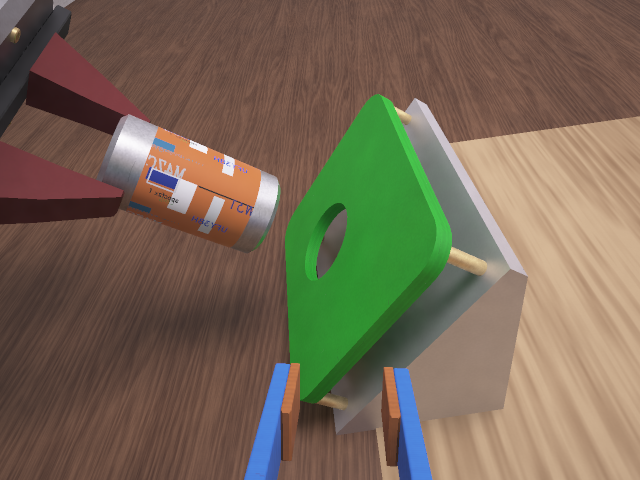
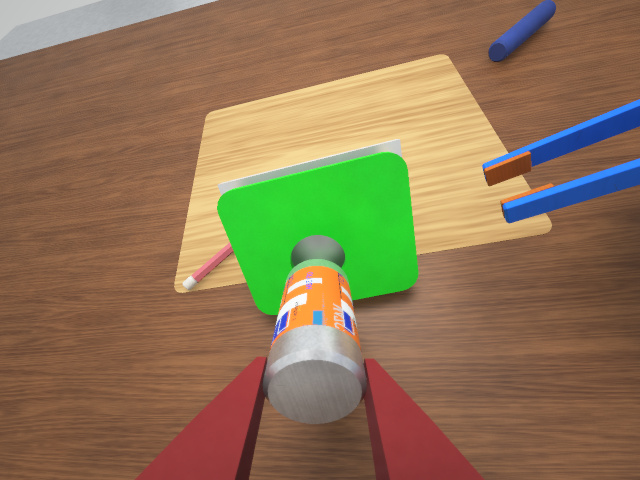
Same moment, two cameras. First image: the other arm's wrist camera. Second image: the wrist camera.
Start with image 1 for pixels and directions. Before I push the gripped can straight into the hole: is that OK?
Yes. It's lined up and straight, so push it straight in.
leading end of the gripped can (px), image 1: (264, 216)
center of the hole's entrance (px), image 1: (324, 241)
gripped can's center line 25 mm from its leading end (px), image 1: (207, 194)
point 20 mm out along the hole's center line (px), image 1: (284, 225)
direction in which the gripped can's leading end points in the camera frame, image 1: [0.86, 0.33, 0.38]
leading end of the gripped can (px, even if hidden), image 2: (317, 284)
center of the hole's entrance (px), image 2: (318, 260)
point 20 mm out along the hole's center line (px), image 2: (317, 276)
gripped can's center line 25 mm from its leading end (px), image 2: (316, 315)
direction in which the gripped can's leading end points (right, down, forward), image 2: [0.00, -0.40, 0.92]
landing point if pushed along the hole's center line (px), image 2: (318, 259)
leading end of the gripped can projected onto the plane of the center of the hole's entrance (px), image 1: (325, 240)
